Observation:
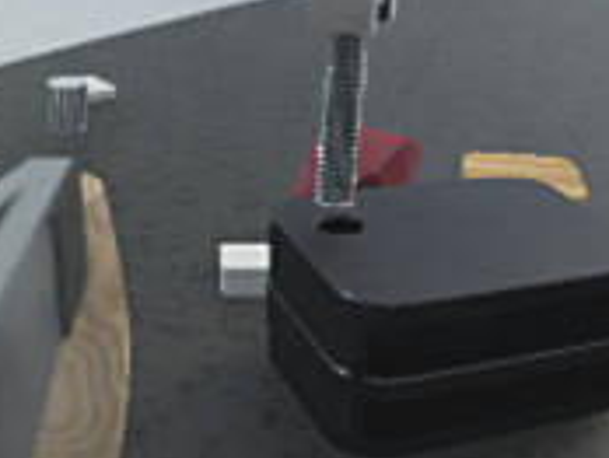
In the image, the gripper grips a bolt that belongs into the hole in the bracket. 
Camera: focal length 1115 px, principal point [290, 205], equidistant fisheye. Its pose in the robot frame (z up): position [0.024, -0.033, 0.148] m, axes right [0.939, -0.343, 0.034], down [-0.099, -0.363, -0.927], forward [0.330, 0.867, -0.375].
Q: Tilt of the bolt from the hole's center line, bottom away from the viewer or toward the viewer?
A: Toward
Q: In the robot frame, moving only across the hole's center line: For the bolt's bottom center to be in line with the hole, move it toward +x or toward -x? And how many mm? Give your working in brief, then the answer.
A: Move to the right ≈ 1.7 mm, along [0.92, -0.40, 0.00]
Move away from the viewer ≈ -0.4 mm, along [0.40, 0.92, 0.00]
x: 1.7 × 0.92 + -0.4 × 0.4 = 1.4 mm
=> 1.4 mm +x
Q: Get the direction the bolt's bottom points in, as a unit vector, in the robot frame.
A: [-0.10, -0.16, -0.98]
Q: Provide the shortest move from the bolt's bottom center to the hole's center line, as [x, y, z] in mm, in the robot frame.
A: [1.4, -1.0, 0.0]
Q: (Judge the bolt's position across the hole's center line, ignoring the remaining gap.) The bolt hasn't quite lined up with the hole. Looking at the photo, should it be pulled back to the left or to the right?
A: It should be pulled back to the right.
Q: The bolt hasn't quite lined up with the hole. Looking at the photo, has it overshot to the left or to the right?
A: It has overshot to the left.
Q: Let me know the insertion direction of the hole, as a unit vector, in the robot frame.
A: [0.00, 0.00, -1.00]
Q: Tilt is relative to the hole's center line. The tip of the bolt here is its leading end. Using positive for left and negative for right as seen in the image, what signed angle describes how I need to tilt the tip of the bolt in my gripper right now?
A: -2°
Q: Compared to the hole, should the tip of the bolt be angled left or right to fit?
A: Right.
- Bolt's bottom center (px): [334, 204]
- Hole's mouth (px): [340, 224]
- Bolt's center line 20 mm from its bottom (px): [341, 124]
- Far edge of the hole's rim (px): [340, 215]
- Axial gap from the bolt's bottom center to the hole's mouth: 5.2 mm
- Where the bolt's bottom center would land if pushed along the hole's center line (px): [333, 223]
